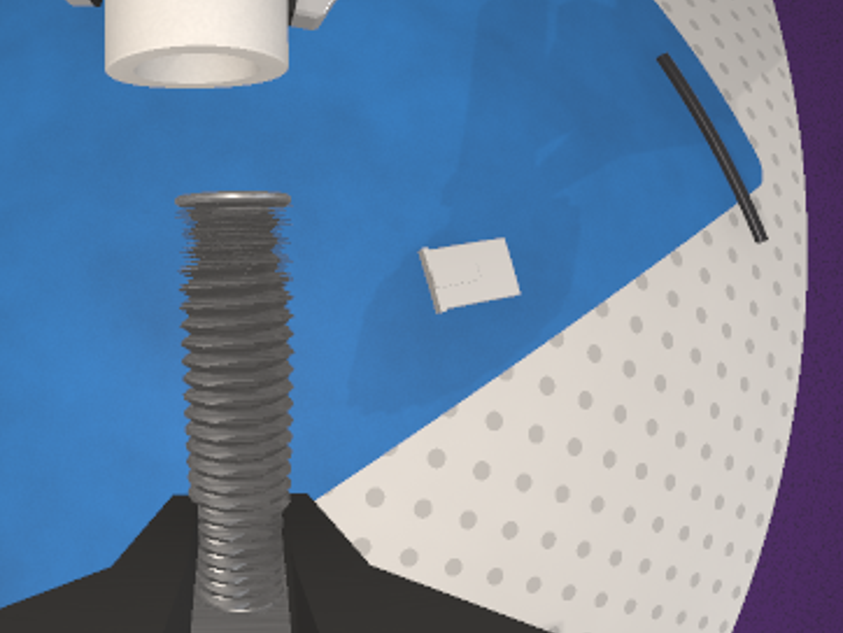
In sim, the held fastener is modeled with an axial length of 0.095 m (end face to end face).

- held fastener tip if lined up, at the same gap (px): (198, 195)
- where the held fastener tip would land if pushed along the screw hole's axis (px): (231, 66)
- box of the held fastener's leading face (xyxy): [178, 190, 288, 198]
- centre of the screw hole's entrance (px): (196, 69)

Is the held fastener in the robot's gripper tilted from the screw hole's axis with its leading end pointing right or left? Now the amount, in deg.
left, 1°

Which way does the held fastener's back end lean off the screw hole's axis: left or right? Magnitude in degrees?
right, 1°

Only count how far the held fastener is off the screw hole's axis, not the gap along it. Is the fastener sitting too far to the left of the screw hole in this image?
No

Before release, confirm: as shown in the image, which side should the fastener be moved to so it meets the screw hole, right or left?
Left
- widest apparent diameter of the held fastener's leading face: 110 px
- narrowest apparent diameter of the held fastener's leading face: 8 px
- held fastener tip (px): (233, 195)

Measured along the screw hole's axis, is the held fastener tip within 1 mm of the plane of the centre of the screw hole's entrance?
no

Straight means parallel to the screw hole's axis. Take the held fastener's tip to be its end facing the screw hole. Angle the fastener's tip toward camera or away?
toward

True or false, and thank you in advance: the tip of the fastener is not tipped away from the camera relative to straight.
False
